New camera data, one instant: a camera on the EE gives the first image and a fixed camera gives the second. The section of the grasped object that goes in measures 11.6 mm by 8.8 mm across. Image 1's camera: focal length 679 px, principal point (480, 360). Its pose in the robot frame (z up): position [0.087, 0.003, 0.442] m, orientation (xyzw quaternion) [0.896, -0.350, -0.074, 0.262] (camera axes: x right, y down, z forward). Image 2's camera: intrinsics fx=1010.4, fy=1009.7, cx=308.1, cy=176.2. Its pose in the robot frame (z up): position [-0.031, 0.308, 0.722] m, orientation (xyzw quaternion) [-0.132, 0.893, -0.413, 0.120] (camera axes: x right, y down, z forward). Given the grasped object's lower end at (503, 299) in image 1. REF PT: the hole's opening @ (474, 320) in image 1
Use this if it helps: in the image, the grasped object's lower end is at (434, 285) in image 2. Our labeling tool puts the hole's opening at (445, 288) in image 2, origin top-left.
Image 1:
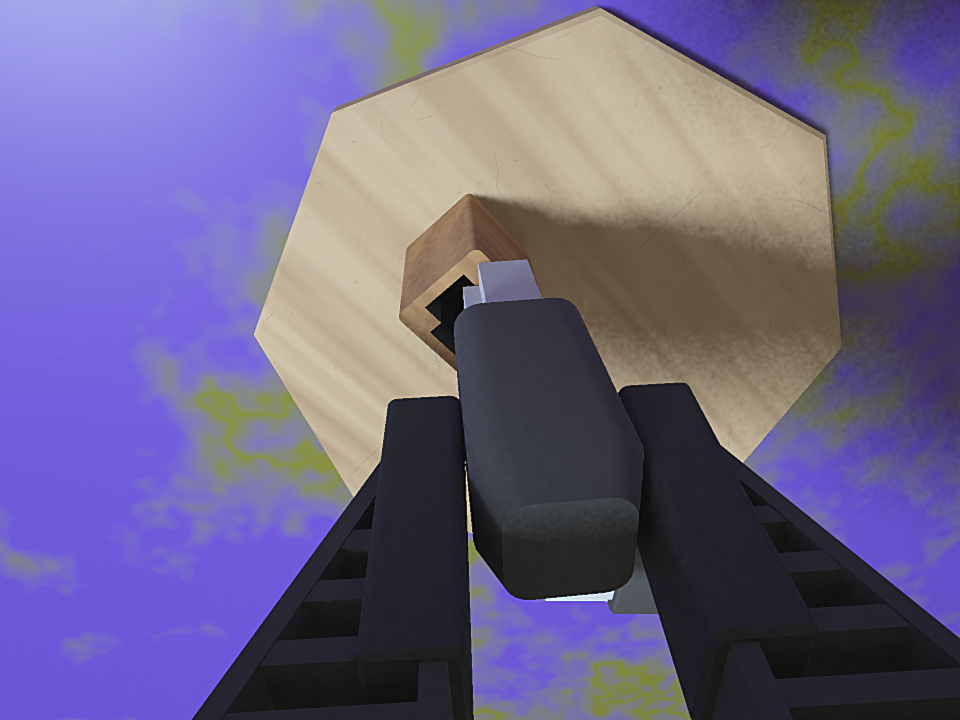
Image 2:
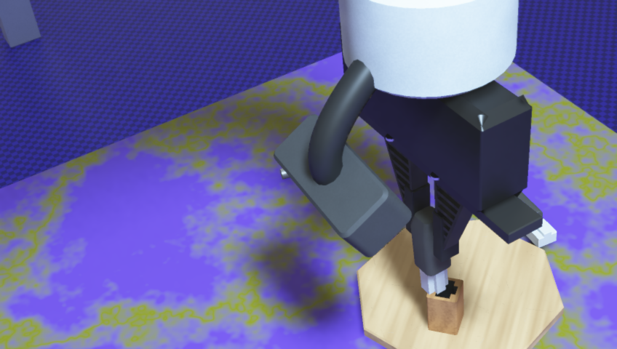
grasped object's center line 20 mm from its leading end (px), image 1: (523, 374)
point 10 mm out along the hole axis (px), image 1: (477, 356)
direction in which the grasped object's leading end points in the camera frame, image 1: [-0.08, -0.50, 0.86]
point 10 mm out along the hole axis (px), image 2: (444, 274)
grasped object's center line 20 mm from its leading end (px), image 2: (432, 256)
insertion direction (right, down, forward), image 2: [0.11, 0.77, 0.63]
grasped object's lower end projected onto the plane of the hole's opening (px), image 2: (434, 286)
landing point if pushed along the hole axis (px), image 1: (503, 298)
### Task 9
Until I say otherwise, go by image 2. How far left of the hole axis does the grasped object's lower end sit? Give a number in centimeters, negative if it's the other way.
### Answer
0.49
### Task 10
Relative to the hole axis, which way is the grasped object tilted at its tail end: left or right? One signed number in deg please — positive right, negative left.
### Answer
-2
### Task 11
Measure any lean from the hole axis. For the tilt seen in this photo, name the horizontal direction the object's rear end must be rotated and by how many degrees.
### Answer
Right, 2°
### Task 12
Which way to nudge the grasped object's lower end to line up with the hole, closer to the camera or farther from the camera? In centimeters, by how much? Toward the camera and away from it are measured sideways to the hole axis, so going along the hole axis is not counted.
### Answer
0.17 cm closer
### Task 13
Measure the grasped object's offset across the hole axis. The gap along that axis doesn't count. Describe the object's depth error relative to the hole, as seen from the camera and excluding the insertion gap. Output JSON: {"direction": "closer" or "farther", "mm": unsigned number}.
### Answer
{"direction": "farther", "mm": 1.7}
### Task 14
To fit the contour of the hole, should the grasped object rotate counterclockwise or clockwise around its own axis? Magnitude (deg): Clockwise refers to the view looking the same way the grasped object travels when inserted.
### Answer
39° counterclockwise
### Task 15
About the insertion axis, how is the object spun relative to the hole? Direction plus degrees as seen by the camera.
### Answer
CW 39°
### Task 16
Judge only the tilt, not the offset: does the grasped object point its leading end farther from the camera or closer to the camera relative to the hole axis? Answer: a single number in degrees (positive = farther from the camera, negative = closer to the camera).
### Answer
-1
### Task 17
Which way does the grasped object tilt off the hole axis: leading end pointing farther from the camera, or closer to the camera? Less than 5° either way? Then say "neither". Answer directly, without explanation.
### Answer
neither
